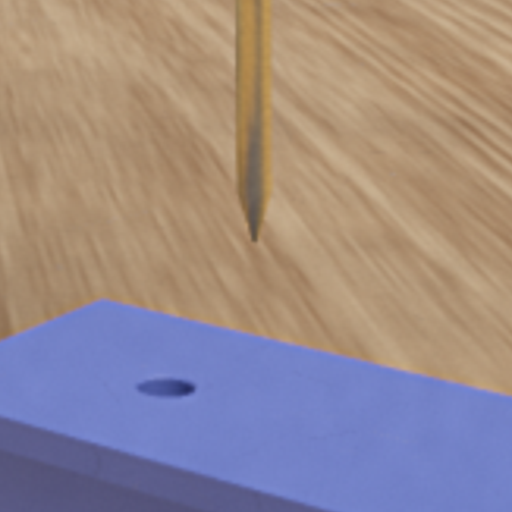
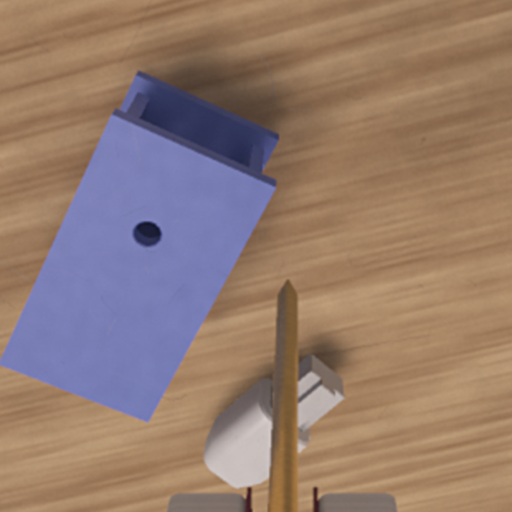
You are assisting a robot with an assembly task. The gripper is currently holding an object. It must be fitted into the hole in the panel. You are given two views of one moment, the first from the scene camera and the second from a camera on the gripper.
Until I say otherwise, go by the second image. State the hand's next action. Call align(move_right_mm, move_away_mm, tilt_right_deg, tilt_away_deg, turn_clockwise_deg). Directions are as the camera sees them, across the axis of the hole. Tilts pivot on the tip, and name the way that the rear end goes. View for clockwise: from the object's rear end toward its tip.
align(-29.6, -0.6, 0, 2, 0)
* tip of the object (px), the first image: (254, 242)
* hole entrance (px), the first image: (166, 386)
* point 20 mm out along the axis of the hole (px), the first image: (171, 192)
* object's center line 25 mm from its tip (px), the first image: (253, 22)
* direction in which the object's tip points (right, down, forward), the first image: [0.02, 0.98, 0.20]
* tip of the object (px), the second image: (287, 280)
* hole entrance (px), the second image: (147, 234)
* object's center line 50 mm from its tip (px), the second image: (283, 479)
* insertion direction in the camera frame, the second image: [0.00, -0.32, 0.95]
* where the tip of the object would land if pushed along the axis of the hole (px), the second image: (288, 260)
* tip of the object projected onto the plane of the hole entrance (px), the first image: (252, 302)

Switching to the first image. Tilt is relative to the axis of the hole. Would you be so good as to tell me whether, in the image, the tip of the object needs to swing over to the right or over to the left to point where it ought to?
It needs to swing 2° over to the left.

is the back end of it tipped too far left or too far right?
left
